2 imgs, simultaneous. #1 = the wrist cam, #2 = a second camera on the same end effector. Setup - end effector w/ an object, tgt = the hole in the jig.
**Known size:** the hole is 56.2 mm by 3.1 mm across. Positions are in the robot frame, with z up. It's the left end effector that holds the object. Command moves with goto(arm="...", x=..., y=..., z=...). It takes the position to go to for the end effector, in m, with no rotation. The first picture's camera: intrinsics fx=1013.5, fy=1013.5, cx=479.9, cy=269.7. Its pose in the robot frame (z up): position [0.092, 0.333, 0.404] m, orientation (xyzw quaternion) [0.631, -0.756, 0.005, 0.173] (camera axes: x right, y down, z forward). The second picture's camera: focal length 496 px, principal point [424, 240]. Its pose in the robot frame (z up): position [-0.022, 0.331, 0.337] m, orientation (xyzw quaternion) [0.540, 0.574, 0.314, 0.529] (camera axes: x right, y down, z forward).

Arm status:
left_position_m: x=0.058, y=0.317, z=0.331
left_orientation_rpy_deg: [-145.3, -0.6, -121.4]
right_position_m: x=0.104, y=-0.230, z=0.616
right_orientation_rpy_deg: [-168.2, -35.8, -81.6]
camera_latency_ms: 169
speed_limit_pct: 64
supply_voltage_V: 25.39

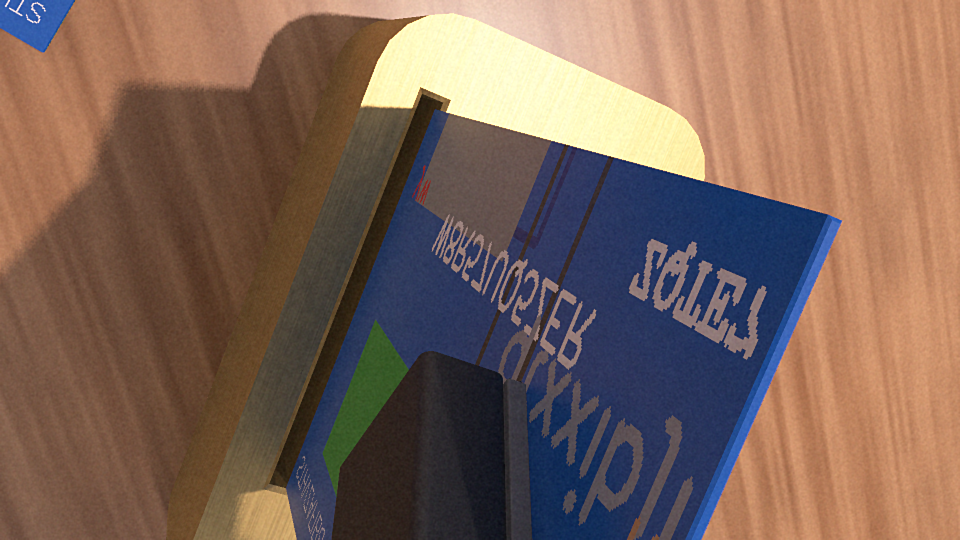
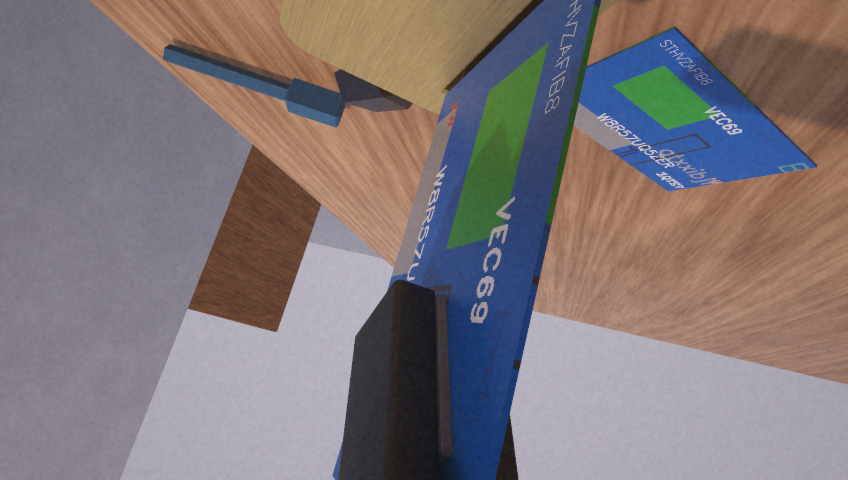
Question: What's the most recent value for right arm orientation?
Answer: [-168.2, -35.8, -81.6]

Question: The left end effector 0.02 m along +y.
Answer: goto(arm="left", x=0.058, y=0.337, z=0.331)
